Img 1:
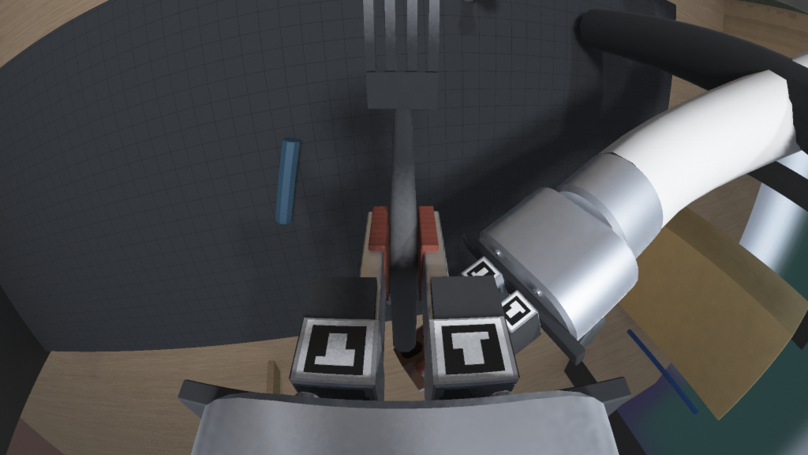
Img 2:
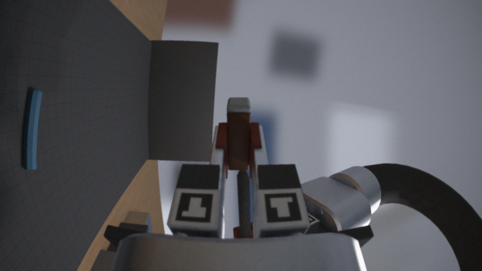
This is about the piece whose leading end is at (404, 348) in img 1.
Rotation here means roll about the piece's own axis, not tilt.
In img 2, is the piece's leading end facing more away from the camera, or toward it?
toward
